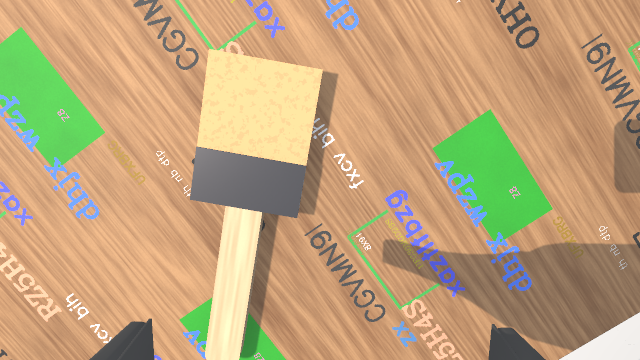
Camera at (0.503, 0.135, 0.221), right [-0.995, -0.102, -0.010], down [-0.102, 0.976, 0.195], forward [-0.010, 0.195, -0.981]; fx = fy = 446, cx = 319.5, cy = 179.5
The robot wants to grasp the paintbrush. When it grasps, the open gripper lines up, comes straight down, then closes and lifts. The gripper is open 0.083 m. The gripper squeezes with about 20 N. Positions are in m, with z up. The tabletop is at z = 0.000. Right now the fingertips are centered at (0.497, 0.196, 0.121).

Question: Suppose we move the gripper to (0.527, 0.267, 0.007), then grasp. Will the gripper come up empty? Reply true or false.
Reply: false

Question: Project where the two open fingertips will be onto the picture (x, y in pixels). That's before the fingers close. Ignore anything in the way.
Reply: (173, 338) and (330, 341)

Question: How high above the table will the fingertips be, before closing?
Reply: 0.007 m
